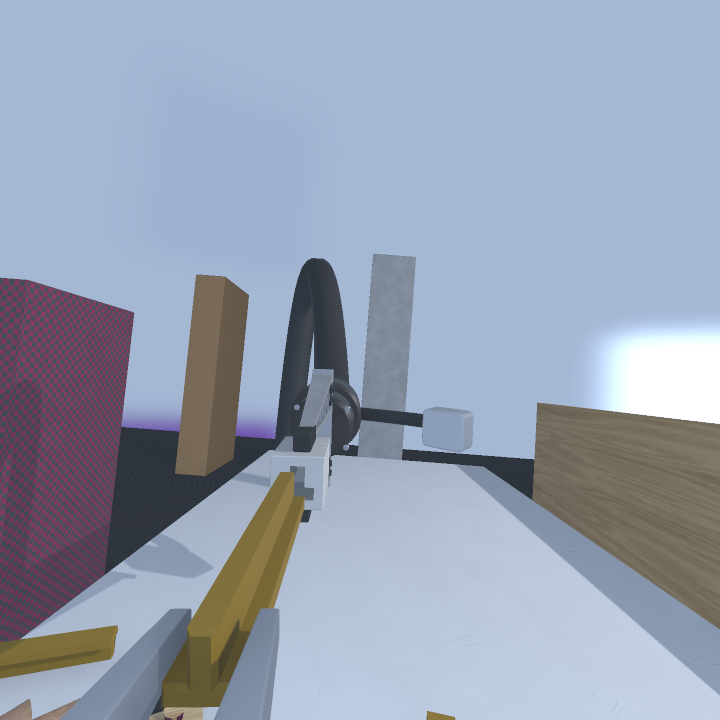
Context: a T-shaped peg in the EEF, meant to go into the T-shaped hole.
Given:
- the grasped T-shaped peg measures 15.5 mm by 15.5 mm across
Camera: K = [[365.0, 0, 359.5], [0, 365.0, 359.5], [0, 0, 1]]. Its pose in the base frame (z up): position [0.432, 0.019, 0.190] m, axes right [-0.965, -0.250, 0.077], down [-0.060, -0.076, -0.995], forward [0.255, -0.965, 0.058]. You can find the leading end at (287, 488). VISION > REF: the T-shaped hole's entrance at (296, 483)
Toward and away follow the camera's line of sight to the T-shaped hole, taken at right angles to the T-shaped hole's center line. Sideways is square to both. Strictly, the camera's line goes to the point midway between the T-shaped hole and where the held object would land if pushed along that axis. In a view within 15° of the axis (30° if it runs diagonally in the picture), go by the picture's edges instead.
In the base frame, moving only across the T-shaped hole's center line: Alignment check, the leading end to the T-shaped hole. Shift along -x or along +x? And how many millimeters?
0.9 mm -x
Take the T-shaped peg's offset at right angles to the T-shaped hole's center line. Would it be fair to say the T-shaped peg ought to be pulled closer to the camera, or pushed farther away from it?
pushed
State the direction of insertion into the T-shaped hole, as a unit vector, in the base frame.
[0.28, -0.96, 0.08]
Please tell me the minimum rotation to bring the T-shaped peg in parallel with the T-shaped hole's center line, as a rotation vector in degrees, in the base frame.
[0, 0, 0]
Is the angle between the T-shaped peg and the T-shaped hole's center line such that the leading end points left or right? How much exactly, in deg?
0°
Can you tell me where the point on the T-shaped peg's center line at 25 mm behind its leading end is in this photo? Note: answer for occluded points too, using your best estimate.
(275, 514)
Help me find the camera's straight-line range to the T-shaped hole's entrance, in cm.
19.6 cm
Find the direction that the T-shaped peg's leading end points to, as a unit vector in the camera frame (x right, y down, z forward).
[-0.02, -0.02, 1.00]
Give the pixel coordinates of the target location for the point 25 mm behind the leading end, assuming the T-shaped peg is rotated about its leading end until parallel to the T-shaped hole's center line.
(275, 514)
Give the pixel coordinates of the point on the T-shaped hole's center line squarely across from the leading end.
(288, 502)
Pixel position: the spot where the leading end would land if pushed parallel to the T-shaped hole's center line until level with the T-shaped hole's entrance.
(295, 471)
